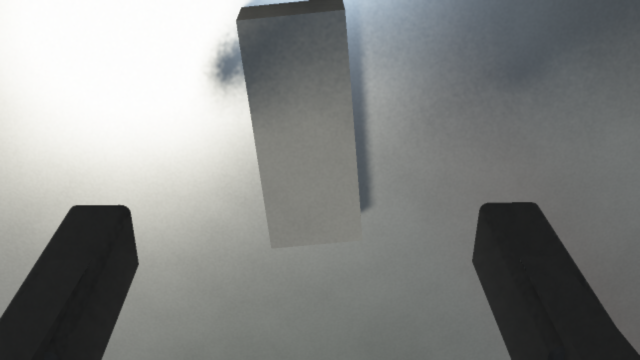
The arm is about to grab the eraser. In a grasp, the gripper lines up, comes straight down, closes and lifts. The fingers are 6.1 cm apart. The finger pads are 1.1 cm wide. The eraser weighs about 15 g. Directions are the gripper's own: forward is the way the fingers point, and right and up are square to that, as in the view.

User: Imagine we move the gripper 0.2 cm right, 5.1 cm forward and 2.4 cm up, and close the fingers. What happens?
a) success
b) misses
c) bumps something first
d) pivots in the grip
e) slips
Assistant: a
